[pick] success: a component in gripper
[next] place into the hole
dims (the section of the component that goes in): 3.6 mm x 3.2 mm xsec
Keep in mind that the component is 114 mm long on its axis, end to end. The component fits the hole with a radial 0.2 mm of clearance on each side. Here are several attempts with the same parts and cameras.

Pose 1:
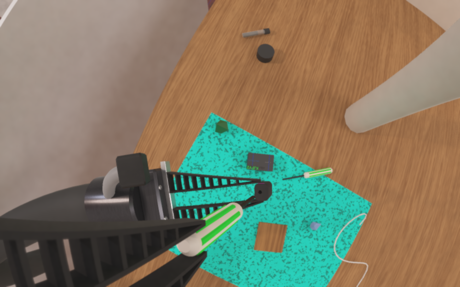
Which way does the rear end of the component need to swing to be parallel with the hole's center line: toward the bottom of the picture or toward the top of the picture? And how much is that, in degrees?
0°
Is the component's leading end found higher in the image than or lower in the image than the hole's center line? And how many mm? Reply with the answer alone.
0 mm
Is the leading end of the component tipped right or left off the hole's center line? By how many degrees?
0°
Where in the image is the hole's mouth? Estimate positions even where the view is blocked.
(260, 192)

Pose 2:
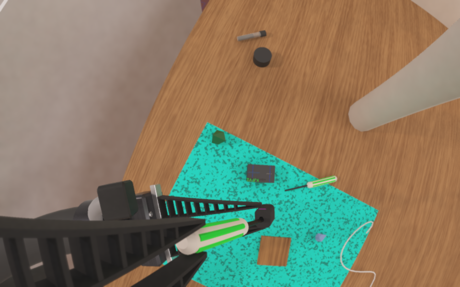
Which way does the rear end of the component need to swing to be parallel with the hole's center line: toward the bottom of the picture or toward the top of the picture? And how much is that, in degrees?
11° down
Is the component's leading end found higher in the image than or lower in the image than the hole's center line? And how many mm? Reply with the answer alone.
1 mm lower
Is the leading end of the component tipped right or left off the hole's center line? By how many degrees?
5° right
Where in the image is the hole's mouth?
(261, 218)
